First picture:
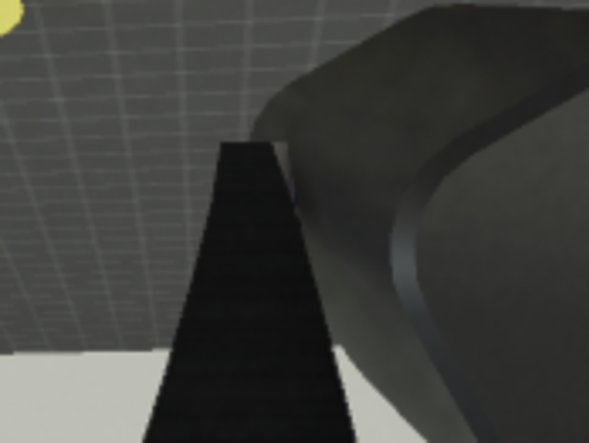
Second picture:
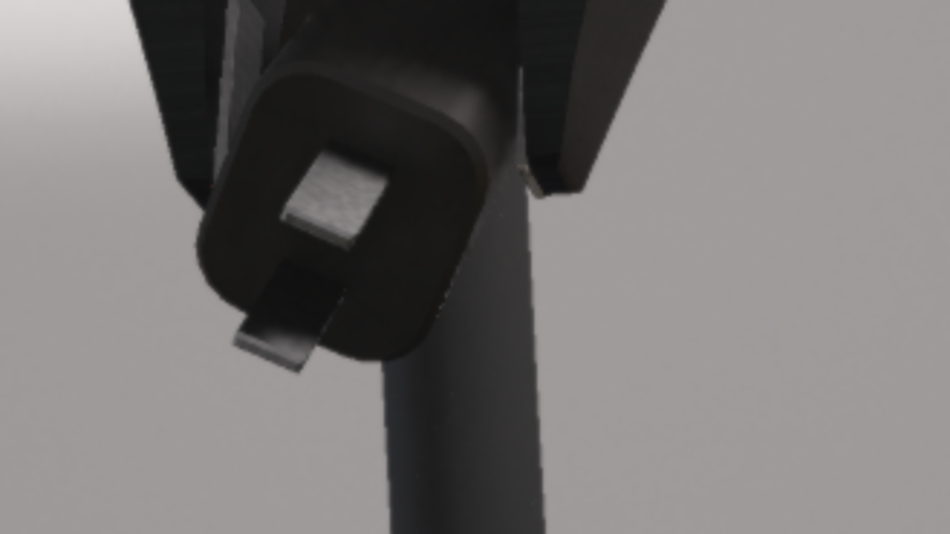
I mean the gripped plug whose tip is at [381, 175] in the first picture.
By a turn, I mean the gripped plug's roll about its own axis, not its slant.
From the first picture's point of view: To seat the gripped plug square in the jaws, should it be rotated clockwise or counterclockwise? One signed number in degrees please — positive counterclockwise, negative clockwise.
-29.7
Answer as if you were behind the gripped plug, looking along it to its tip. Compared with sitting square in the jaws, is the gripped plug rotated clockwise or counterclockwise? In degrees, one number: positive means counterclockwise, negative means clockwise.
+29.7
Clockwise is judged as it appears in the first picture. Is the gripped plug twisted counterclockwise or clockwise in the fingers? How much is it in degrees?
counterclockwise, 29.7°
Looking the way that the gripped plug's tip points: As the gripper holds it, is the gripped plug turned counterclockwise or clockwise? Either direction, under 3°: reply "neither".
counterclockwise
